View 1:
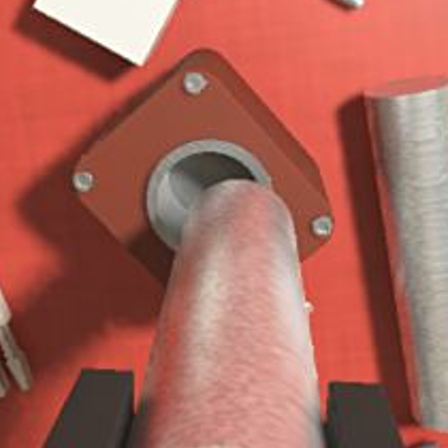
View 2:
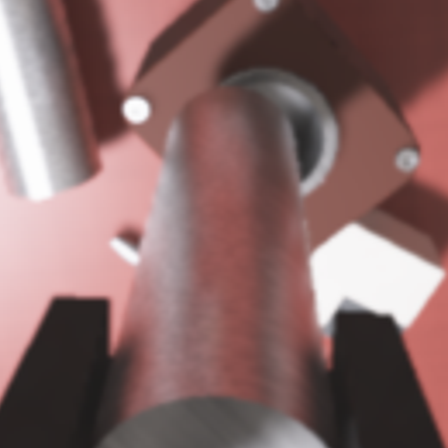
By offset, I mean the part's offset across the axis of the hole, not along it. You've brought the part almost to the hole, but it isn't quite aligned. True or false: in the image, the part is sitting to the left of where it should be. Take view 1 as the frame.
False
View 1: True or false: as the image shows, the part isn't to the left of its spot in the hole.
True
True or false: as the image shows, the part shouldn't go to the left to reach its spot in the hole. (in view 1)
False
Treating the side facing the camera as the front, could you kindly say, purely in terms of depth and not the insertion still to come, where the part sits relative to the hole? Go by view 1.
Behind it
